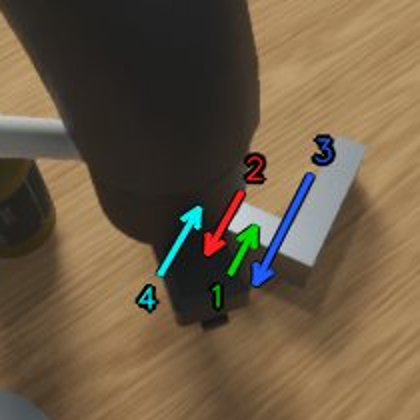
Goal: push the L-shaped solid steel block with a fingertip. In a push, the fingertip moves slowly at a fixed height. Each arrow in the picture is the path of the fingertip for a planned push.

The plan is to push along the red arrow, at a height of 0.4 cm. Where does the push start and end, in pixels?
From [240, 193] to [207, 252]

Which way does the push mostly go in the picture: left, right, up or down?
down

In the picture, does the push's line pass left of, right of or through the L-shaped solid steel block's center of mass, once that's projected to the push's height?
Left of it

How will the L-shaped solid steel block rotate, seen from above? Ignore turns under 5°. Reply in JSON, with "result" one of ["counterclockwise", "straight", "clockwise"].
{"result": "counterclockwise"}
